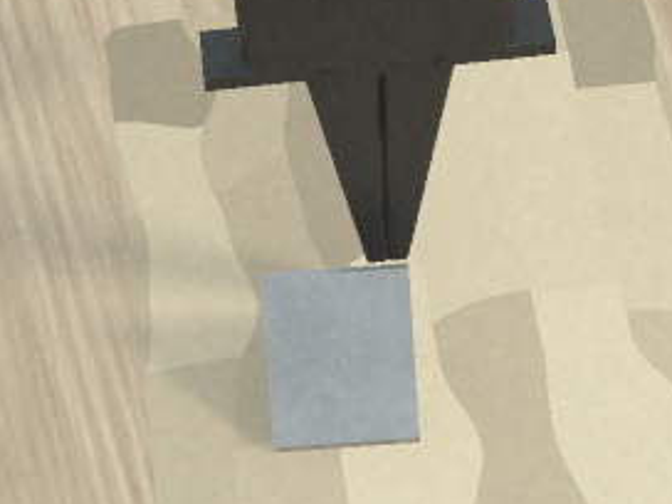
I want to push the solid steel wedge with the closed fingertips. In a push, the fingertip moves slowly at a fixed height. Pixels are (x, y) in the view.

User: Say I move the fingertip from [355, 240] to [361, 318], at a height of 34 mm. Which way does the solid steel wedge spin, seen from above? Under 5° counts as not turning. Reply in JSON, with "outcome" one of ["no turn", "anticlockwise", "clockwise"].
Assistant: {"outcome": "clockwise"}
